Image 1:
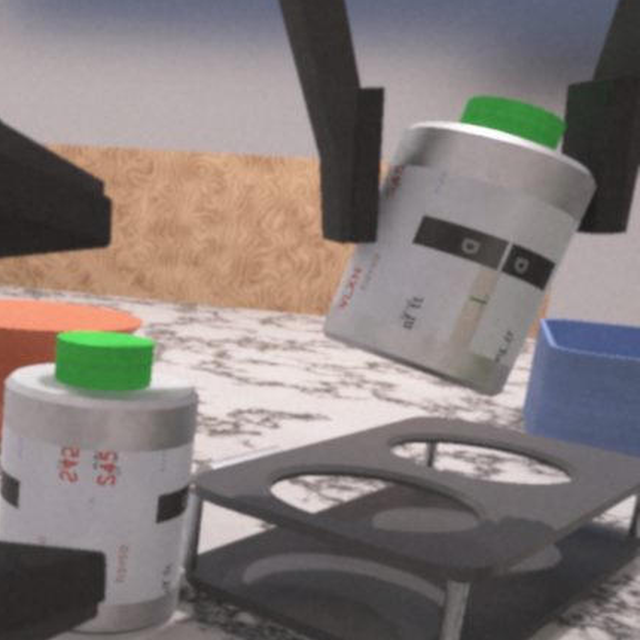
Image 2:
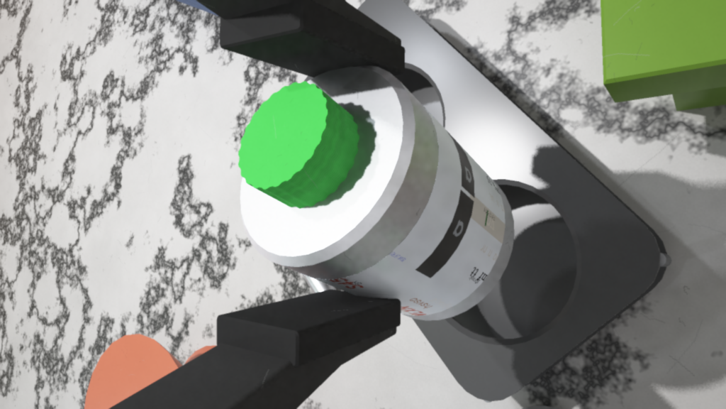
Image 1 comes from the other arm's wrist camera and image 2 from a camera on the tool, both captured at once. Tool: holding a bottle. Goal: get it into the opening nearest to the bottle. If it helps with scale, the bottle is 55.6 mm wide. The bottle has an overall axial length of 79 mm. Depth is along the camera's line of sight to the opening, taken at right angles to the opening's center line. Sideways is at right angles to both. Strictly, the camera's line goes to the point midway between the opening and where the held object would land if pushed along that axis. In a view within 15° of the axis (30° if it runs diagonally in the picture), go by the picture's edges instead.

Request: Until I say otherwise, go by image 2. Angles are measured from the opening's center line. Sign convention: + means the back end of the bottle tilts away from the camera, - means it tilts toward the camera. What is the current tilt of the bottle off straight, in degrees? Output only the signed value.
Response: +3
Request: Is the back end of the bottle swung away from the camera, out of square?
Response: Yes
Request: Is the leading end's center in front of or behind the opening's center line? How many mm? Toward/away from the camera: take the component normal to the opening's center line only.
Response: 6 mm behind
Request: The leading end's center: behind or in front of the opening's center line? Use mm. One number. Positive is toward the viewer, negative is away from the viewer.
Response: -6
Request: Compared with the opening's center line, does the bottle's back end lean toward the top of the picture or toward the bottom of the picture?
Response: up
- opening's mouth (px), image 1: (372, 494)
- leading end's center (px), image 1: (405, 366)
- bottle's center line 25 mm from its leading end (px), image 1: (439, 289)
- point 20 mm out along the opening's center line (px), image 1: (382, 432)
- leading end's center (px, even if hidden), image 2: (437, 240)
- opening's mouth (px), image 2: (494, 260)
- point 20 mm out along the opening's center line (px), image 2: (474, 259)
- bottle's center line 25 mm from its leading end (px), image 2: (400, 215)
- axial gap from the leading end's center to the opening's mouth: 40 mm
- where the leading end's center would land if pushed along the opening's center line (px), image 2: (481, 245)
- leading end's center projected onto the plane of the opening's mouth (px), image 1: (385, 490)
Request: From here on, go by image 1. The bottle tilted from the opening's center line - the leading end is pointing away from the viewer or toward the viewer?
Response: toward
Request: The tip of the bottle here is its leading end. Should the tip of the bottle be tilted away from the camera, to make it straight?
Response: Yes
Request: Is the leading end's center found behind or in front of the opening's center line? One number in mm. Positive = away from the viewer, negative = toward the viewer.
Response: 7
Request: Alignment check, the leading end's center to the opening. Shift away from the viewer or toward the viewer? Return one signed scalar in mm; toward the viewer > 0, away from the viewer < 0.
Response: 7
